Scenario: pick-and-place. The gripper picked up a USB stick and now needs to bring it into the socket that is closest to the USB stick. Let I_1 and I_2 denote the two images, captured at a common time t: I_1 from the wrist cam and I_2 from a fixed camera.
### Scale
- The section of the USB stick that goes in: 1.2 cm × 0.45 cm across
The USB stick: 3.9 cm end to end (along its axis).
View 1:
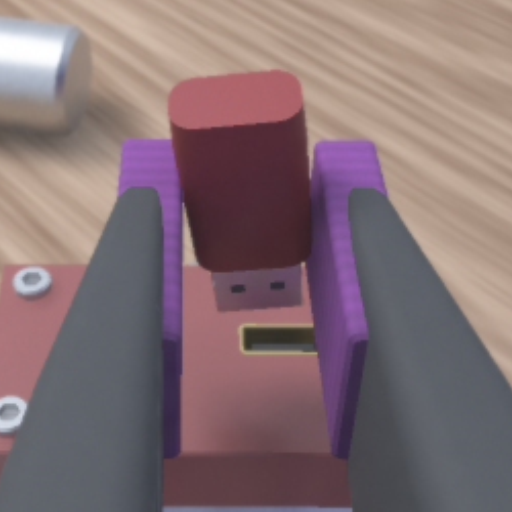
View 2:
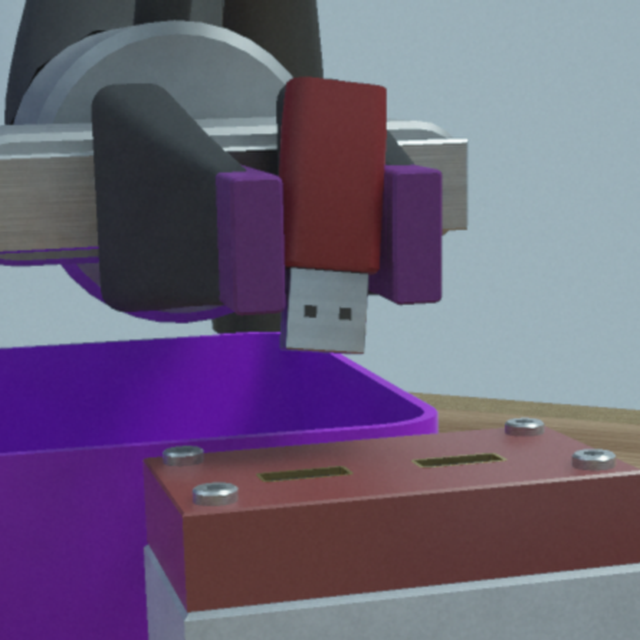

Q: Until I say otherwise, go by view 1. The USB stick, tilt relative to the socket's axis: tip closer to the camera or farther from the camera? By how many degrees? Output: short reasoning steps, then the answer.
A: If it were straight, the USB stick would be seen about 43° from end-on
It's seen about 33° from end-on
Its top leans 43 - 33 = 10° closer to the camera, so its tip points farther from the camera
Final answer: 10 degrees farther
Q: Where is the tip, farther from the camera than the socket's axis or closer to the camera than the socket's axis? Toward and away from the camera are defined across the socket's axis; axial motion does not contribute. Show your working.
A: View 1: tip at (259, 296), socket at (282, 339)
View 2: tip at (321, 352), socket at (304, 474)
Let g be the gap along the axis, d the offset away from view 1's camera, and s the offset to the right in view 1
s ≈ -3.9 mm
In view 1 it looks 5.5 mm out along the axis: 0.65 g + 0.76 d + 0.01 s = 5.5
In view 2 it looks 17.9 mm out along the axis: 0.97 g - 0.22 d - 0.02 s = 17.9
Solving: g = 16.8 mm, d = -7.1 mm
Final answer: closer
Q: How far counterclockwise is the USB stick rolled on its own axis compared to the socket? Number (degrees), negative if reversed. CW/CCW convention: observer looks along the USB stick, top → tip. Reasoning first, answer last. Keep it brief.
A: Across its tip, its midline runs from (217, 299) to (302, 293)
Matched to the socket, that would run from (217, 299) to (302, 293)
So it's rolled about 0°
Final answer: 0
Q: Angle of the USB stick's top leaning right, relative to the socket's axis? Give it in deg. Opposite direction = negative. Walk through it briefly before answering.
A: Tip at (259, 296)
30 mm back along its center line: (241, 154)
If it were straight, that would be at (273, 125)
The difference has a component of 27.6 px left
At about 8.48 px/mm, that's 27.6 / 8.48 = 3.3 mm
Its top leans asin(3.3 / 30) = 6° that way, so its tip points right
Final answer: -6
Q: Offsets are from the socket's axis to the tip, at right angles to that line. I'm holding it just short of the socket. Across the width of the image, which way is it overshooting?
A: To the left.
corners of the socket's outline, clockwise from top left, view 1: (242, 326), (321, 327), (324, 352), (243, 351)
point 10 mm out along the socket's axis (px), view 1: (287, 295)
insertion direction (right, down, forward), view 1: [-0.01, 0.77, 0.64]
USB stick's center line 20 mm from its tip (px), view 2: (329, 216)
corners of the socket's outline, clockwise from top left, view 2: (258, 474), (341, 467), (350, 474), (266, 481)
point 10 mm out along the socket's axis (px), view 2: (302, 406)
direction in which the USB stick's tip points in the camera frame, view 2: [-0.06, 1.00, 0.00]
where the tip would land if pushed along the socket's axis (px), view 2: (325, 462)
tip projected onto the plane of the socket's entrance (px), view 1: (253, 372)
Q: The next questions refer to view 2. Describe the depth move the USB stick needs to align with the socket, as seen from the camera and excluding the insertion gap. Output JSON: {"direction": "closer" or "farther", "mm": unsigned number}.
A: {"direction": "closer", "mm": 7.4}
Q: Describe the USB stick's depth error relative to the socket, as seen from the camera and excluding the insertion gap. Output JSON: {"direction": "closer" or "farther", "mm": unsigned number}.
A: {"direction": "farther", "mm": 7.4}
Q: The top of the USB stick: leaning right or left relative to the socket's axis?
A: right
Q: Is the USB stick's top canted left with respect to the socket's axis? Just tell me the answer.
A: no
